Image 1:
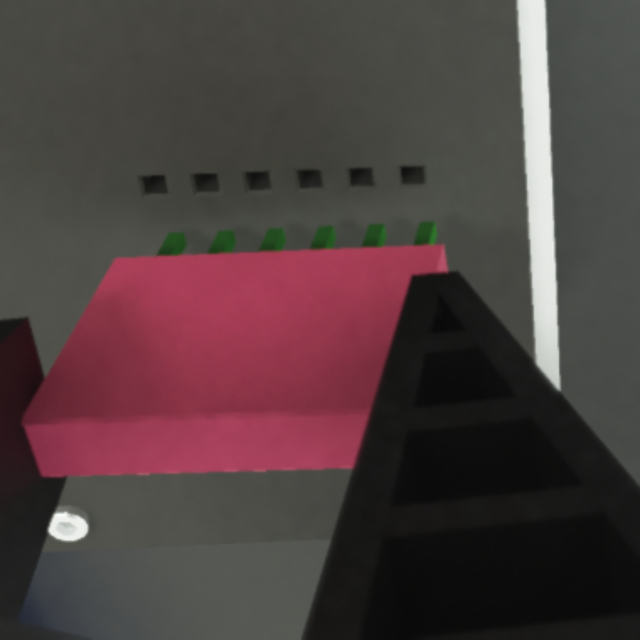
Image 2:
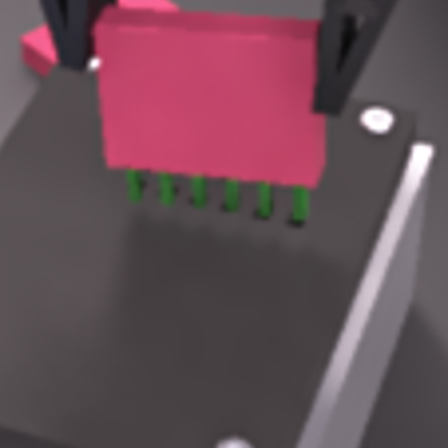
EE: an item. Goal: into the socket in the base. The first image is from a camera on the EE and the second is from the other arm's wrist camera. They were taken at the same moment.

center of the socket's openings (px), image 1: (283, 181)
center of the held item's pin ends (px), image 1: (302, 233)
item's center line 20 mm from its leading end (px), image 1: (252, 356)
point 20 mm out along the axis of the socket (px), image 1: (256, 315)
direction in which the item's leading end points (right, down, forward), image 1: [0.05, -0.51, 0.86]
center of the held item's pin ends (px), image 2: (216, 207)
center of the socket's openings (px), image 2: (215, 202)
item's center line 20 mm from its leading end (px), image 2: (210, 94)
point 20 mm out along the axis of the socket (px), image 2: (217, 100)
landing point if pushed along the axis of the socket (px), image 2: (216, 222)
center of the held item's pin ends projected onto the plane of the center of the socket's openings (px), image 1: (305, 215)

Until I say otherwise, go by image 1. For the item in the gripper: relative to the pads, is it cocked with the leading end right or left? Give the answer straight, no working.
right

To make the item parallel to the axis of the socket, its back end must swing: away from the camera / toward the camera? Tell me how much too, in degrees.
away, 4°

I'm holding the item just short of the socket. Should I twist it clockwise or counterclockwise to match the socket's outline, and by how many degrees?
Clockwise, 4 degrees.

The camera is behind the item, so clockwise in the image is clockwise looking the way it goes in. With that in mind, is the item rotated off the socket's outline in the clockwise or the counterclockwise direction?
It's rotated off in the counterclockwise direction.

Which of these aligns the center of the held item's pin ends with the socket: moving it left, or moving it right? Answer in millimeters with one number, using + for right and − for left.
-2.7

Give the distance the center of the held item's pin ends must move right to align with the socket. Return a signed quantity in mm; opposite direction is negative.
-2.7

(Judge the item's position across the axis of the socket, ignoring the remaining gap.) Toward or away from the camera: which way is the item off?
Away from the camera

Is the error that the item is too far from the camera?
Yes

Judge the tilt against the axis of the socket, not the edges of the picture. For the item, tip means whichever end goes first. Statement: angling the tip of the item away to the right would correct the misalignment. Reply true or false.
false

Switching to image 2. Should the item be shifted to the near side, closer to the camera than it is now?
No

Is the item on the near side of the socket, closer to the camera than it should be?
Yes
